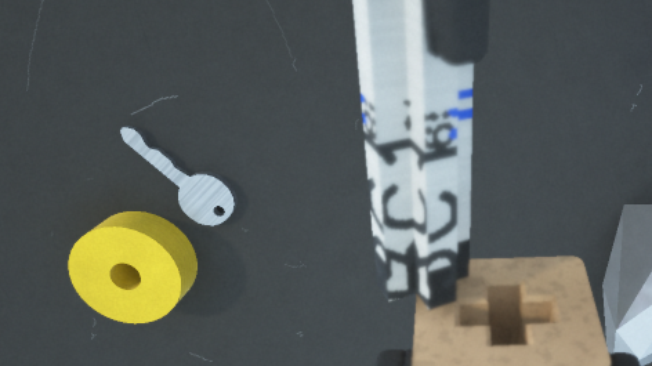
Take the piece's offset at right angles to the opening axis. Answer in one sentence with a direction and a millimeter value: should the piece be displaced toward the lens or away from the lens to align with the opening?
It should be displaced 6.1 mm toward the lens.
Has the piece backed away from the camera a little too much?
Yes
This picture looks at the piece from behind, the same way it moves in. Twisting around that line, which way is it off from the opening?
Counterclockwise.
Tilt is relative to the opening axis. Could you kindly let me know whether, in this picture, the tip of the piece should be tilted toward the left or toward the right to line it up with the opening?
The tip should be tilted toward the right.
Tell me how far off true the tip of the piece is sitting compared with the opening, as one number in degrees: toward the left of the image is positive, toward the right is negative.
2°
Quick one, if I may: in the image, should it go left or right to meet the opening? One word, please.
right
